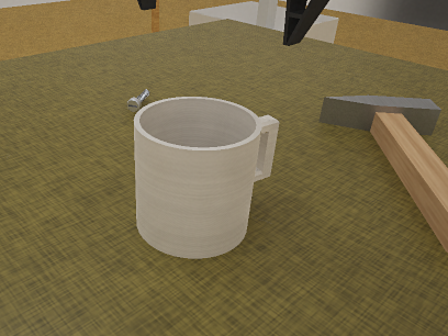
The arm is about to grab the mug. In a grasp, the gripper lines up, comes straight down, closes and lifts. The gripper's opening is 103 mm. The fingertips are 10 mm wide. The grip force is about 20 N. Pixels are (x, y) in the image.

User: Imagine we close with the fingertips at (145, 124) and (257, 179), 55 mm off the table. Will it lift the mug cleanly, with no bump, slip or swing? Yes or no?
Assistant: Yes
